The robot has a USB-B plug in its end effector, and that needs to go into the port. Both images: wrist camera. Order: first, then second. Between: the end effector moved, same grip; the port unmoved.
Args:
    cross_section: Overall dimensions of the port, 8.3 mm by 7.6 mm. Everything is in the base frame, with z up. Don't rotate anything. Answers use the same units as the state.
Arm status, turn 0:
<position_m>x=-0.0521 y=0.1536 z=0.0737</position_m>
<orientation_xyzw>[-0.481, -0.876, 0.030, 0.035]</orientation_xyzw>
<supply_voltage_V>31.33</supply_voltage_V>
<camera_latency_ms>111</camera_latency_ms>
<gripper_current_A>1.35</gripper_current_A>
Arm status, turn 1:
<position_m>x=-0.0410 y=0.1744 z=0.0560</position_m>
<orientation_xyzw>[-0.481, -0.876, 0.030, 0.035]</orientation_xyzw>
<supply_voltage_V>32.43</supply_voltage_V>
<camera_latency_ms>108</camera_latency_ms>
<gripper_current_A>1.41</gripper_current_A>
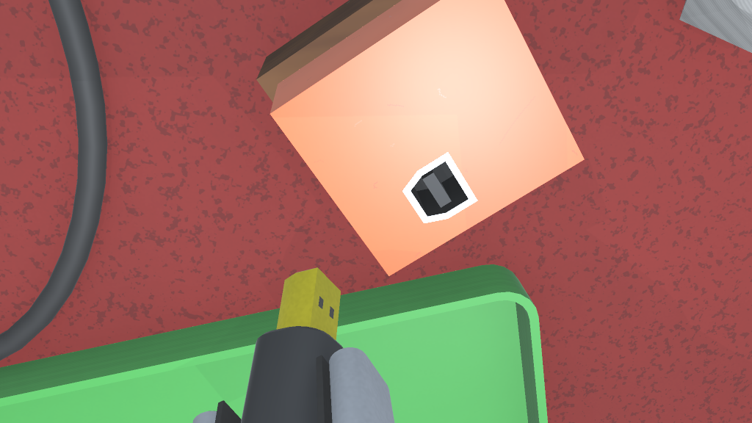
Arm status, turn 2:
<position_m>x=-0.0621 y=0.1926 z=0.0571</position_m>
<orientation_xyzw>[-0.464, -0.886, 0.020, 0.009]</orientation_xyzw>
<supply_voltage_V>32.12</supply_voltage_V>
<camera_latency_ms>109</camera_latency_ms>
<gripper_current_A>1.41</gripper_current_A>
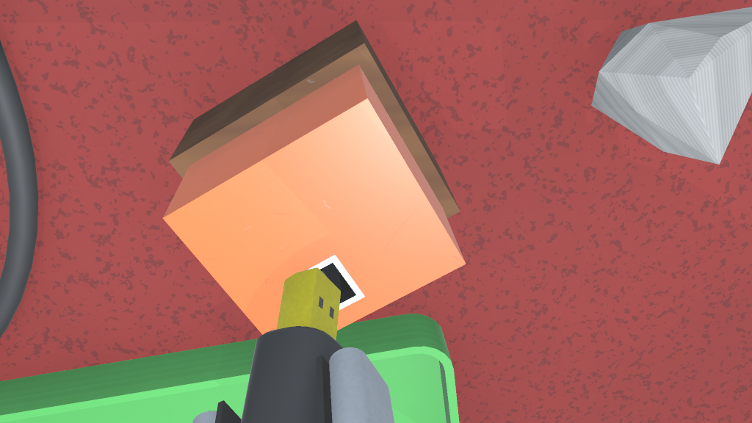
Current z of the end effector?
0.0571 m
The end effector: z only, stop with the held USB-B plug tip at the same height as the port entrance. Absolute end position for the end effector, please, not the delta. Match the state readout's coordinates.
x=-0.0621 y=0.1926 z=0.0531
